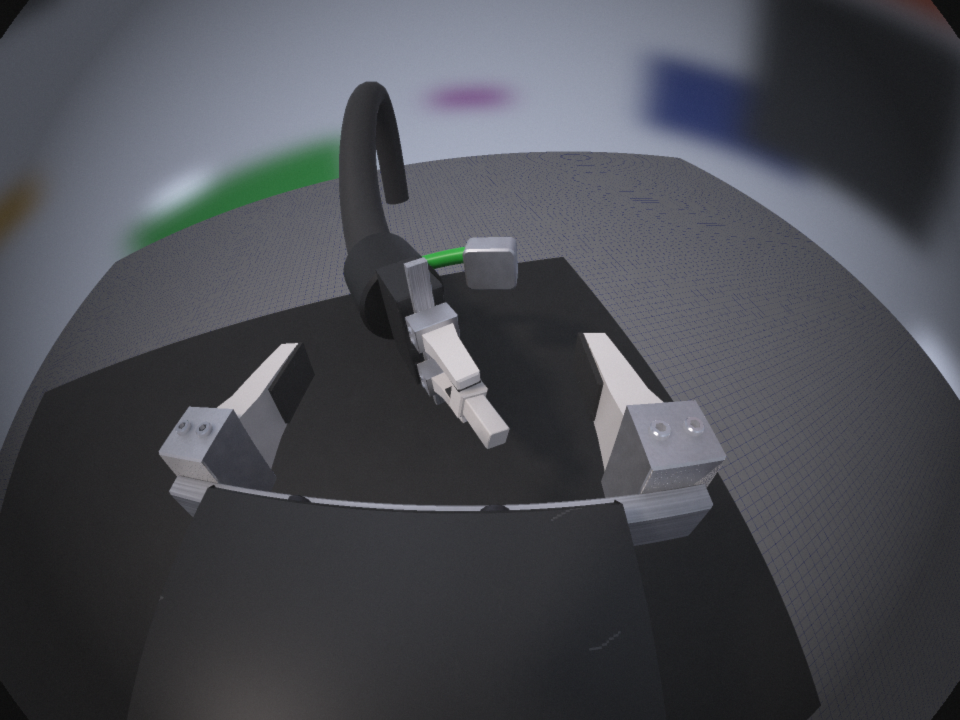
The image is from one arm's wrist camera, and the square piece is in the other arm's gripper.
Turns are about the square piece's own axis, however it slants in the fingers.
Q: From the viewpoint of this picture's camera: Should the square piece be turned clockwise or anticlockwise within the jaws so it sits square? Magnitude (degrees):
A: 14° anticlockwise

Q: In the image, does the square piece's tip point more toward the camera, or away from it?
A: Toward
